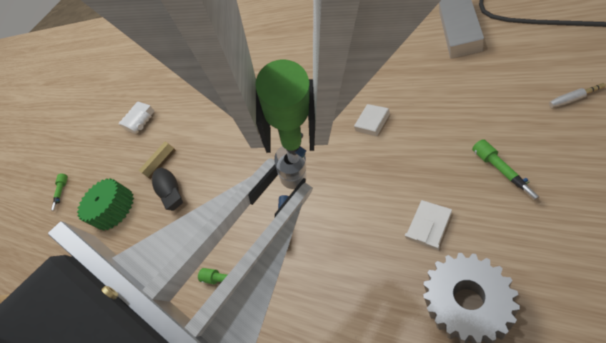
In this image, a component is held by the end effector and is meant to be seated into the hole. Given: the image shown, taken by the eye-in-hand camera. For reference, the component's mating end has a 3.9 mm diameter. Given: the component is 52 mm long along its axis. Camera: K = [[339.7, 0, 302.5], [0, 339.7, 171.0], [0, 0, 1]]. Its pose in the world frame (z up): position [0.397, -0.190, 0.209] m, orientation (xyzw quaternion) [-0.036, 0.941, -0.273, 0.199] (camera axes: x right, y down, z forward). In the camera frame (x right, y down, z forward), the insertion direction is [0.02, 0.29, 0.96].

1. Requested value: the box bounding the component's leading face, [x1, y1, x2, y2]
[288, 152, 299, 163]

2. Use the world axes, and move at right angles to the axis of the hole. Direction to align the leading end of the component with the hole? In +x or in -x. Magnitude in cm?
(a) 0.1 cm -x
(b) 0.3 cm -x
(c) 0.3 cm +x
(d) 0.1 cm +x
d

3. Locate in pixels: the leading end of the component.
(293, 158)

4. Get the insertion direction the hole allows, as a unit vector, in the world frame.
[0.37, -0.23, -0.90]

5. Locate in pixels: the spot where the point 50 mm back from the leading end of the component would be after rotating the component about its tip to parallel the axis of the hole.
(282, 81)

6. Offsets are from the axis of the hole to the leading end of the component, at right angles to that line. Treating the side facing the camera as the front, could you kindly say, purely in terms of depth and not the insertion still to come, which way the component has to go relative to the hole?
Toward the back

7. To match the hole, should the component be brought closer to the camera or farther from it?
Farther

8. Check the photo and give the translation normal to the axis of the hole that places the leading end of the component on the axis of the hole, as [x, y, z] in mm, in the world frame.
[1.4, -0.2, 0.6]

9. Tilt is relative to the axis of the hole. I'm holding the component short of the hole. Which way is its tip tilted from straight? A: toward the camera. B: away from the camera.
B

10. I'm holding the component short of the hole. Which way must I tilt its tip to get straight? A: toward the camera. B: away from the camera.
A

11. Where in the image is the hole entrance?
(289, 158)

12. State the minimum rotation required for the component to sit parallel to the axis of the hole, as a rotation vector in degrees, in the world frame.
[2, 0, 1]

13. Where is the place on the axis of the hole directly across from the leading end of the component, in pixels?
(289, 156)

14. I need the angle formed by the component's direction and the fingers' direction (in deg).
3 degrees
